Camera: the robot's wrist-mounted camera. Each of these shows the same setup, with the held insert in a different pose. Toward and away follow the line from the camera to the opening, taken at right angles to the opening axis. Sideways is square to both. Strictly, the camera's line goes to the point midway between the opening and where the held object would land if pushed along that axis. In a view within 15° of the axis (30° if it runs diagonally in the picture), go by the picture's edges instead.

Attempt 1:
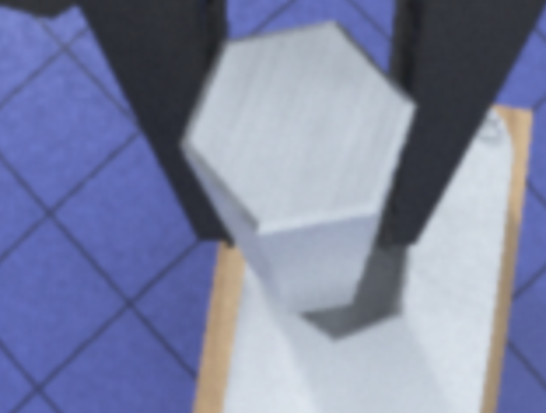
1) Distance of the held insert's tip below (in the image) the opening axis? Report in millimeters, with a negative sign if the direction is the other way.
-1.6
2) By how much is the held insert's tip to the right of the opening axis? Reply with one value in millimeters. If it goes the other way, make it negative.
-6.0
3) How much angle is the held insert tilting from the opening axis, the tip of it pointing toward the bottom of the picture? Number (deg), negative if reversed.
0
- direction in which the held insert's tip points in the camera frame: [0.05, 0.04, 1.00]

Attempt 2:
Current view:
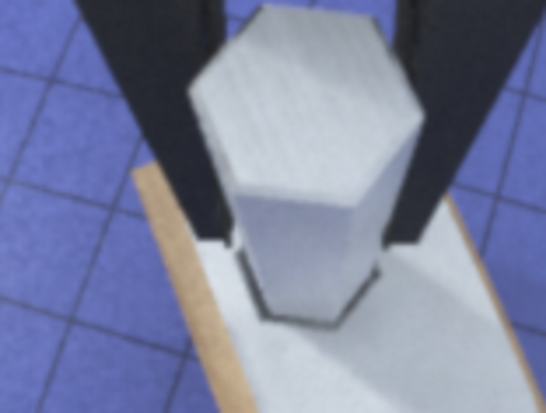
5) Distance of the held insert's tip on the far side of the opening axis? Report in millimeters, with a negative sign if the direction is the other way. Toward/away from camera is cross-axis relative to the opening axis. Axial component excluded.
-0.9
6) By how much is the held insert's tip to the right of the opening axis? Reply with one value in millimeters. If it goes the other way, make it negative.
0.3
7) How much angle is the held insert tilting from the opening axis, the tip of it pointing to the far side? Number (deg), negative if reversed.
8
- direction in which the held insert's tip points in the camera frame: [0.04, 0.08, 1.00]

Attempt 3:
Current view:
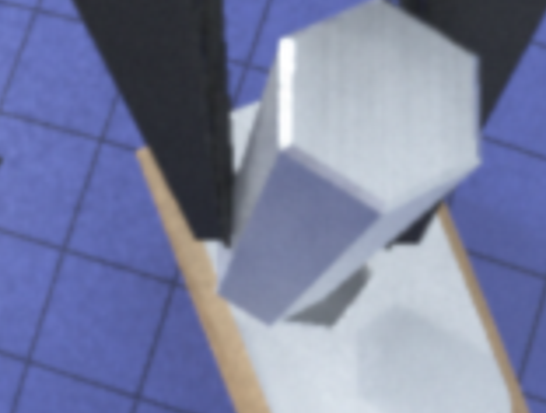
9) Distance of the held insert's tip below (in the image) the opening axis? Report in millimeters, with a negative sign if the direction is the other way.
2.6
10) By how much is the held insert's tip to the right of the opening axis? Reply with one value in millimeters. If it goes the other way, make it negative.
-7.0
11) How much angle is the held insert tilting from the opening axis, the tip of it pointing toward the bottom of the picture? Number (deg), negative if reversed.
3
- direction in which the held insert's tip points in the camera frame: [-0.12, 0.09, 0.99]

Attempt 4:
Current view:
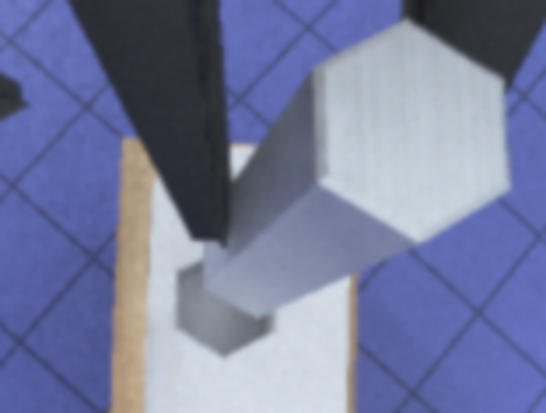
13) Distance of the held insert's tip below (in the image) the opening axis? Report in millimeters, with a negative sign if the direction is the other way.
-2.9
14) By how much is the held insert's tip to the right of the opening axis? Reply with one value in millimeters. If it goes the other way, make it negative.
0.5
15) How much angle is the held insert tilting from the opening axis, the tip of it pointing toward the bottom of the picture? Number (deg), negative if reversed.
0
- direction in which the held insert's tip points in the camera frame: [-0.19, 0.04, 0.98]

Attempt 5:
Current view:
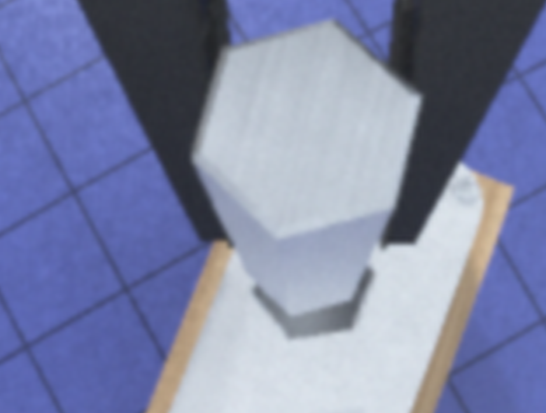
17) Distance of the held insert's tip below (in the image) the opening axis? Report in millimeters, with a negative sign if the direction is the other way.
0.3
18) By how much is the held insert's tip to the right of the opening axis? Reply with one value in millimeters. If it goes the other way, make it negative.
-2.2
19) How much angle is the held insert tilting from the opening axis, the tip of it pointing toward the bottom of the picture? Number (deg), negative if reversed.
-3
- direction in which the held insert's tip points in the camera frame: [0.03, 0.04, 1.00]

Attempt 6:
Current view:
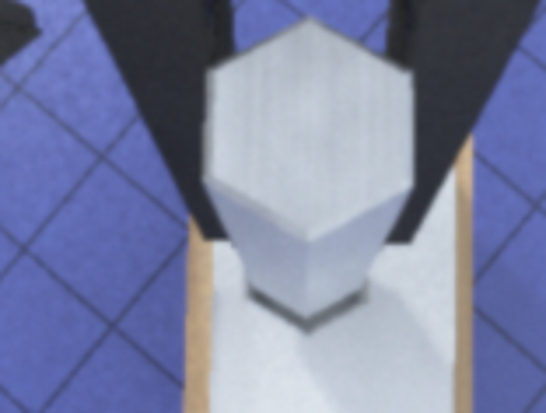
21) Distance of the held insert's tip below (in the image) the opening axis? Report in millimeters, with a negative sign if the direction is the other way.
0.0
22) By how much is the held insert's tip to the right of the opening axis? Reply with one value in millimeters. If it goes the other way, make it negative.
0.0
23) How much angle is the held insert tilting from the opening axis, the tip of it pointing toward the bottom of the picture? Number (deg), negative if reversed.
0
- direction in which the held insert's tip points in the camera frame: [0.03, 0.04, 1.00]

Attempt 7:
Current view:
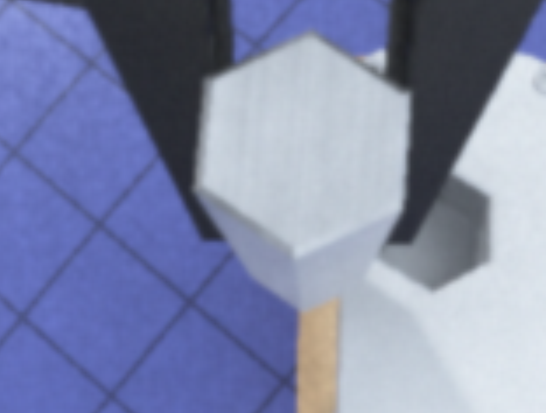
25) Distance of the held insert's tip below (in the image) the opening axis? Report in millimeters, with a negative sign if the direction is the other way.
6.8
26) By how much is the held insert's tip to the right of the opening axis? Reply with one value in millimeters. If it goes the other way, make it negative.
-24.1
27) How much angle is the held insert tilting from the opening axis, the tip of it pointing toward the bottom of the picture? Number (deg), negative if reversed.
-2
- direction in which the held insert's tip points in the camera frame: [0.04, 0.01, 1.00]

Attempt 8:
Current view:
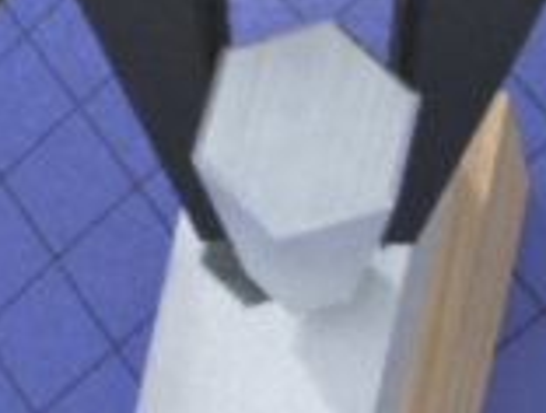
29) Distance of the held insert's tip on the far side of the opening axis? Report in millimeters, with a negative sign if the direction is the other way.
-11.4
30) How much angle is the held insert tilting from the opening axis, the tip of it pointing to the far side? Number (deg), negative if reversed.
14
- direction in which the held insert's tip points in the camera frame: [0.03, 0.04, 1.00]
